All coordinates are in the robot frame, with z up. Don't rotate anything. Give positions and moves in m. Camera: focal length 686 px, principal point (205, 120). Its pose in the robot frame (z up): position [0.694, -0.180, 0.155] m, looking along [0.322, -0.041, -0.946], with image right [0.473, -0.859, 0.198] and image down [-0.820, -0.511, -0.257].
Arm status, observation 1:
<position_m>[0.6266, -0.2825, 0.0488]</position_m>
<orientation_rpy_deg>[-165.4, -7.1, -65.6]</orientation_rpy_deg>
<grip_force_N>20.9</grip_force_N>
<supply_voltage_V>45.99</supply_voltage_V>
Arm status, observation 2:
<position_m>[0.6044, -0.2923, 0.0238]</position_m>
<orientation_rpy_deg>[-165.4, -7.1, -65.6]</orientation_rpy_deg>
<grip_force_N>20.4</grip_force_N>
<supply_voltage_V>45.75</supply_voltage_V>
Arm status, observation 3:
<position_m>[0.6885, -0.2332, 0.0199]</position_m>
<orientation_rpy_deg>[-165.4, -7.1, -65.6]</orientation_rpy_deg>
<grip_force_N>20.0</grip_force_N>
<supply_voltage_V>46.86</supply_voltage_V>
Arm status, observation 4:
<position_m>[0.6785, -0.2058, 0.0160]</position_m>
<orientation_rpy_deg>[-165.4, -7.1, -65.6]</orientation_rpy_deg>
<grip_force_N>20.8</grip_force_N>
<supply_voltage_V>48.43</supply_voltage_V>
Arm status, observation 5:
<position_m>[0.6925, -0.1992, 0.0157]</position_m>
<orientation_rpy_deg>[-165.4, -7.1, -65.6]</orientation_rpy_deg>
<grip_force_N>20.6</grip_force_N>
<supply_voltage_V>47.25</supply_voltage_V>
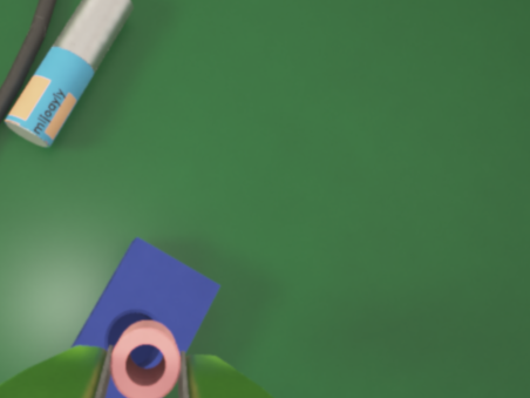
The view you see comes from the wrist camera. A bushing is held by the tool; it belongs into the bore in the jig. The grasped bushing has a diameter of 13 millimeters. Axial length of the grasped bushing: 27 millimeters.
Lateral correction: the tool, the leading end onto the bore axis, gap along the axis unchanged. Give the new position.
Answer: [0.6933, -0.1987, 0.0157]

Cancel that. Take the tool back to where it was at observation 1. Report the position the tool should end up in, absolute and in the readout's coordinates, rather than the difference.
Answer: [0.6266, -0.2825, 0.0488]

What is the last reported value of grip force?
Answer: 20.6 N

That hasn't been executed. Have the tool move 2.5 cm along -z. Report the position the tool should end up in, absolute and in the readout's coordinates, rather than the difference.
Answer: [0.6925, -0.1992, -0.0093]
